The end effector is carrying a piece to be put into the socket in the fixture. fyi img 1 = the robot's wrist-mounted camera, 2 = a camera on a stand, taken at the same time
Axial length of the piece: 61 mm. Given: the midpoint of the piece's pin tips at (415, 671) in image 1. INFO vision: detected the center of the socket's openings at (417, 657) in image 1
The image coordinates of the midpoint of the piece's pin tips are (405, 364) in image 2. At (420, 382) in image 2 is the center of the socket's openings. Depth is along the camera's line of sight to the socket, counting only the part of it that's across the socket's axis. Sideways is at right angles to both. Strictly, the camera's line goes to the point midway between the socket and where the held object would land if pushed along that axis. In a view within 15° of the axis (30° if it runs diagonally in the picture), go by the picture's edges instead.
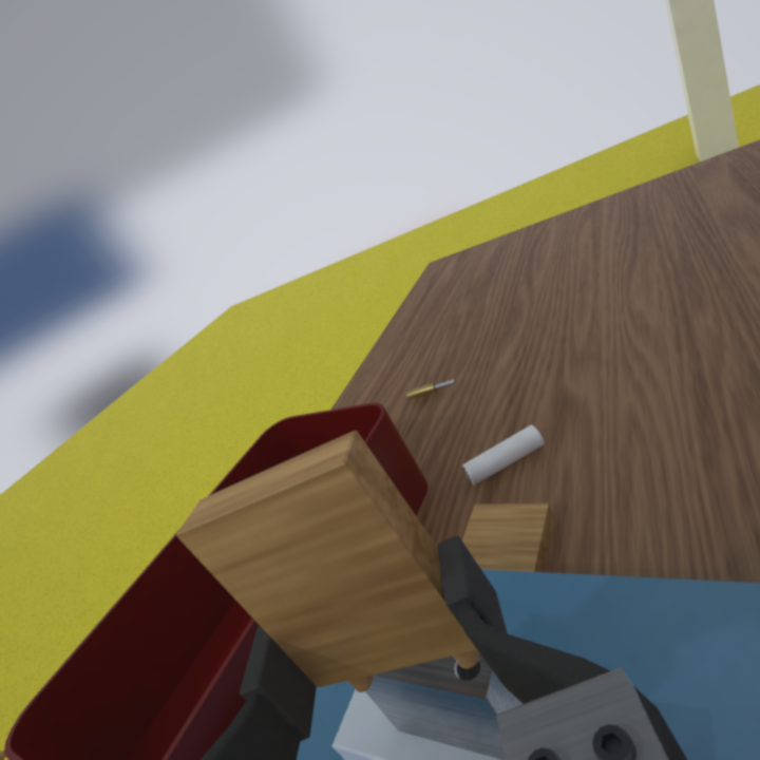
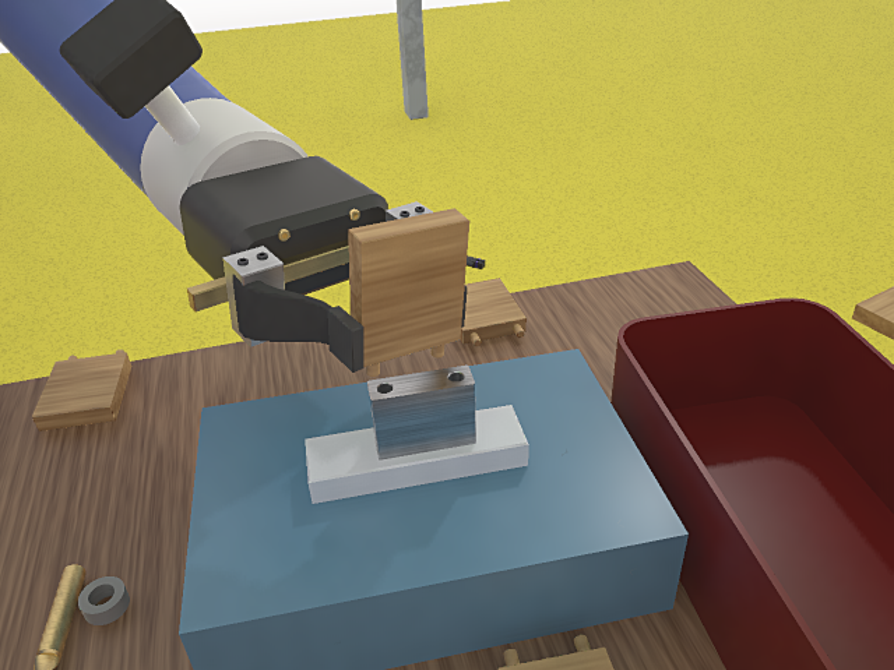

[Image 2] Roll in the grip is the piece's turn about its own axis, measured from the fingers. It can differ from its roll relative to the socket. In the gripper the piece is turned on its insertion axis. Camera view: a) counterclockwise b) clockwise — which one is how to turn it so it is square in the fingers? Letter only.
a

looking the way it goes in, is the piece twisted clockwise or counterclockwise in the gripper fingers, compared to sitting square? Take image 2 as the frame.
clockwise

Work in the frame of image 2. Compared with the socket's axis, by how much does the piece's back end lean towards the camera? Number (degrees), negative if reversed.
1

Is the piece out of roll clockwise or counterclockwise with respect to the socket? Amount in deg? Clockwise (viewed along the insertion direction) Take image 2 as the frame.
18 deg counterclockwise

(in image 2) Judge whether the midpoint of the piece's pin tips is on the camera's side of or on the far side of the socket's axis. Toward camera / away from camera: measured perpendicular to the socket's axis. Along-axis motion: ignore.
far side

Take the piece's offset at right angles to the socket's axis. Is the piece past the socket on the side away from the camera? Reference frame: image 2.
Yes
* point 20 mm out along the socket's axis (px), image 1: (382, 609)
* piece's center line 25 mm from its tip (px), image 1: (360, 602)
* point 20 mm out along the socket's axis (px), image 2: (417, 340)
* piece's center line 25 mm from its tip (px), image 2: (407, 311)
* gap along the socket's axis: 5.5 mm
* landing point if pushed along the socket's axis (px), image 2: (407, 375)
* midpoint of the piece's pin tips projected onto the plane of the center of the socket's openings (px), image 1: (425, 684)
